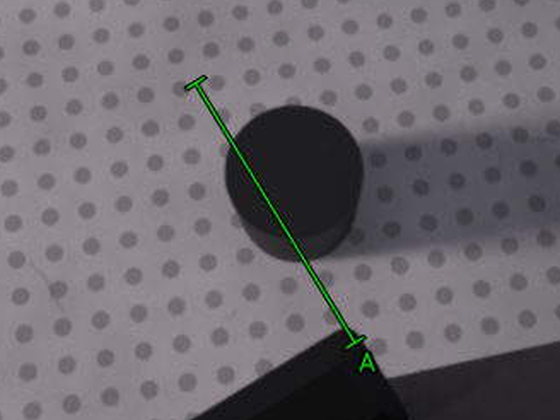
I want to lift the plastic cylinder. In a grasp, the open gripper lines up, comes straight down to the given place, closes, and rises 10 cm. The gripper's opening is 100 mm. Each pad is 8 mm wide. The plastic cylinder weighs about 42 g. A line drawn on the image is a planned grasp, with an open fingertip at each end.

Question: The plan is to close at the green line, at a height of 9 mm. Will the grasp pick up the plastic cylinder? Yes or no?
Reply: Yes
